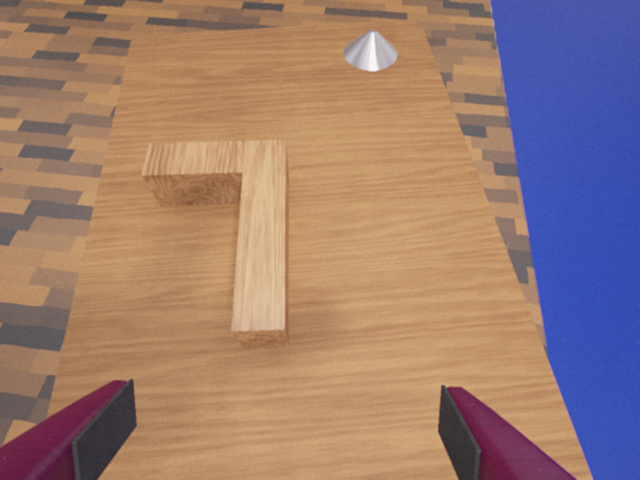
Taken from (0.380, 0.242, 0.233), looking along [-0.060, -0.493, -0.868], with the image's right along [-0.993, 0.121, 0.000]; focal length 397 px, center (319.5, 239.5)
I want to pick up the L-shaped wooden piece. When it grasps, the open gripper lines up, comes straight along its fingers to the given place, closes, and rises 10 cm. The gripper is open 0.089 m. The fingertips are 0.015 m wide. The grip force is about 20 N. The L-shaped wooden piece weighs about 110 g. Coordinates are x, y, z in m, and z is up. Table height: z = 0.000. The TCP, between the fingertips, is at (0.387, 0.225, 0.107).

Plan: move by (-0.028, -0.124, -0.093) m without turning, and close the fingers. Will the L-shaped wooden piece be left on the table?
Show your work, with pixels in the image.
Open fingertips: (256, 215) and (392, 217)
Their height above the table: 0.014 m
Way in: a finger hits the L-shaped wooden piece at (247, 234).
Answer: Yes.
